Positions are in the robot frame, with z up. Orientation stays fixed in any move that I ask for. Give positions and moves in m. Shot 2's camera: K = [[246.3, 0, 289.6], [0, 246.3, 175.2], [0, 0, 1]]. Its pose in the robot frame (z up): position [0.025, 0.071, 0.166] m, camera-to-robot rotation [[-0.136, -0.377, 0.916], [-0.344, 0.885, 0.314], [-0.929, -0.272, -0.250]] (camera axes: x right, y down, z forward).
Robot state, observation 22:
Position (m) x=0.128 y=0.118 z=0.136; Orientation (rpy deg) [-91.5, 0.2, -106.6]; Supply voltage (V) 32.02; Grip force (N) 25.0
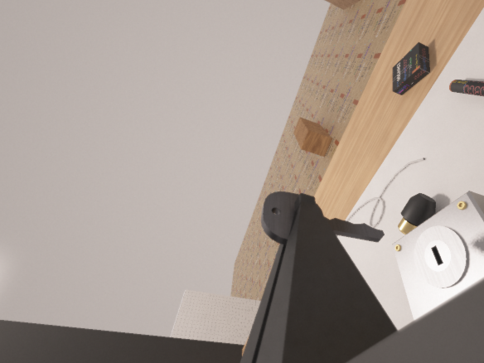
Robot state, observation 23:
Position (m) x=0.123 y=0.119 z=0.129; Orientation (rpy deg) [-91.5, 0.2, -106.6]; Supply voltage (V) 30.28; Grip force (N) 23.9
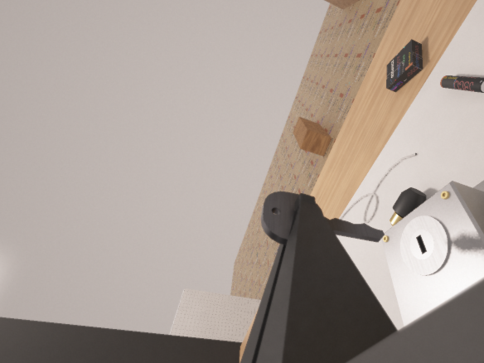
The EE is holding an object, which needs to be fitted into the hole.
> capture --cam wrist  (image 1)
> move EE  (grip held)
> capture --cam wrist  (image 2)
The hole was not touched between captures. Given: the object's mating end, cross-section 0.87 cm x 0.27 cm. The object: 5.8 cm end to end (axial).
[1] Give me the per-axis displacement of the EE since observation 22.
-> x=-0.005 y=0.001 z=-0.007

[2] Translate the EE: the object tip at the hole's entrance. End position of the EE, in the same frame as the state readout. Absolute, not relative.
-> x=0.123 y=0.119 z=0.106

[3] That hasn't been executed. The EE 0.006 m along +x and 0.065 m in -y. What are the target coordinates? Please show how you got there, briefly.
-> Now at x=0.123 y=0.119 z=0.129
Move by x=0.006 y=-0.065 z=0.000
x: 0.123 + 0.006 = 0.129
y: 0.119 - 0.065 = 0.054
z: 0.129 + 0.000 = 0.129
Answer: x=0.129 y=0.054 z=0.129
